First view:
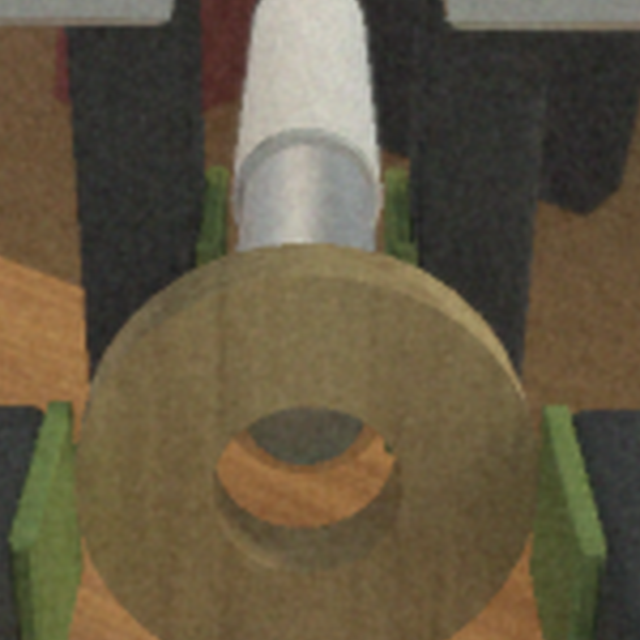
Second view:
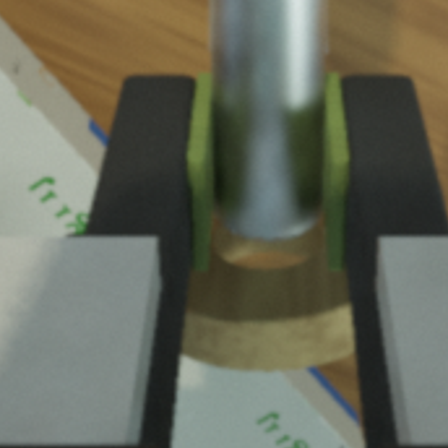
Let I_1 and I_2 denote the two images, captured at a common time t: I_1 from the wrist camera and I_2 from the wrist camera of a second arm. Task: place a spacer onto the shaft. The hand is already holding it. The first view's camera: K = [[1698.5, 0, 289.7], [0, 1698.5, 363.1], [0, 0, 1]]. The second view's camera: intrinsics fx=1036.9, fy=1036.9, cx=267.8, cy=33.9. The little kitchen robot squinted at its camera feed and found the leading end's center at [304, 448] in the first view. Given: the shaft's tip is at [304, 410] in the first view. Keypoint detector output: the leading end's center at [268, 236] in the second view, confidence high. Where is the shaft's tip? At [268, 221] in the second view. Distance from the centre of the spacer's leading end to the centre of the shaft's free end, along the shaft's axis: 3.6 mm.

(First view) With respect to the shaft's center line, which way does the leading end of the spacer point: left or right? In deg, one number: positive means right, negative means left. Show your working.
Leading end at [304, 448]
10 mm back along its center line: [308, 507]
If it were straight, that would be at [303, 507]
The difference has a component of 5.2 px right
At about 12.36 px/mm, that's 5.2 / 12.36 = 0.4 mm
Its back end leans asin(0.4 / 10) = 2° that way, so its leading end points left
Final answer: -2
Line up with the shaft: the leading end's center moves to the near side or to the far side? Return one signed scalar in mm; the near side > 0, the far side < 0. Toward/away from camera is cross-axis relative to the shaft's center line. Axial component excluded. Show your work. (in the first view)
The first view: leading end at [304, 448], shaft at [304, 410]
The second view: leading end at [268, 236], shaft at [268, 221]
Let g be the gap along the axis, d the offset away from the first view's camera, and s the offset to the right in the first view
s ≈ 0.0 mm
In the first view it looks 3.3 mm out along the axis: 0.45 g + 0.89 d = 3.3
In the second view it looks 2.1 mm out along the axis: 0.86 g - 0.52 d = 2.1
Solving: g = 3.6 mm, d = 1.9 mm
Final answer: 1.9
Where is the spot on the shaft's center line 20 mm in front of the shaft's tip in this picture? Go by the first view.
[303, 528]
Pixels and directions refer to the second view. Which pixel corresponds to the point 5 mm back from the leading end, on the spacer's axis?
[269, 267]
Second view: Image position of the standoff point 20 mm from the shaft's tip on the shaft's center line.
[268, 342]
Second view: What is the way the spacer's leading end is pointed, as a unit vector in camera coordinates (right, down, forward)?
[-0.04, -0.93, -0.36]
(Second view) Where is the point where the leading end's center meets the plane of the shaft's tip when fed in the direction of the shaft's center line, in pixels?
[268, 214]
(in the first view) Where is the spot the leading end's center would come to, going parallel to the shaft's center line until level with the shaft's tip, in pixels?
[304, 429]
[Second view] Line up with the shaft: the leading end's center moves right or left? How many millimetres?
0.0 mm
